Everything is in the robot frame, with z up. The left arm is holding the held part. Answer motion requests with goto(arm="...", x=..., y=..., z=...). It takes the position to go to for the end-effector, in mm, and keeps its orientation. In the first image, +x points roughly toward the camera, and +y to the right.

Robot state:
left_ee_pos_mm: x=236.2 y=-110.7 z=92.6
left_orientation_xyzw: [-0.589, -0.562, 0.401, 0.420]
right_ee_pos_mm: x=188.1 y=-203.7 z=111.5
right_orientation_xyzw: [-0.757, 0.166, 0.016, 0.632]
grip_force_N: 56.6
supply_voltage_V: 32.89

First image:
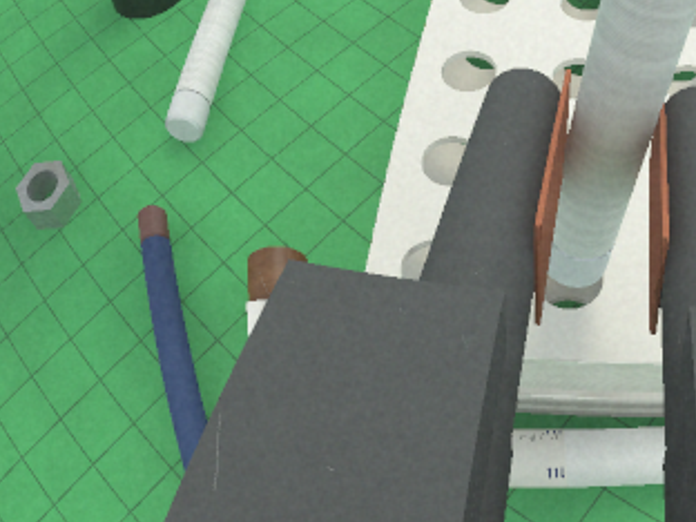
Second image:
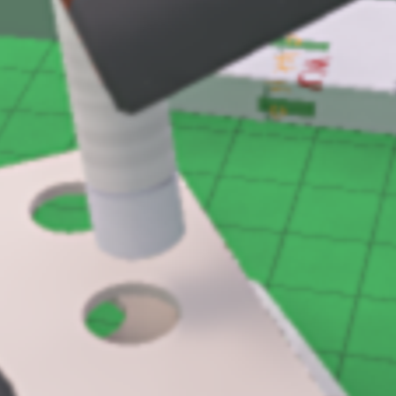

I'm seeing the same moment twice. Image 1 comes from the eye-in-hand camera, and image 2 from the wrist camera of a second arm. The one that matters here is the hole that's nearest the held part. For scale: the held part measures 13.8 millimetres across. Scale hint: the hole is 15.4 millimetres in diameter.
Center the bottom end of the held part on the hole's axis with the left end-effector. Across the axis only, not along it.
goto(arm="left", x=233.6, y=-111.7, z=92.6)
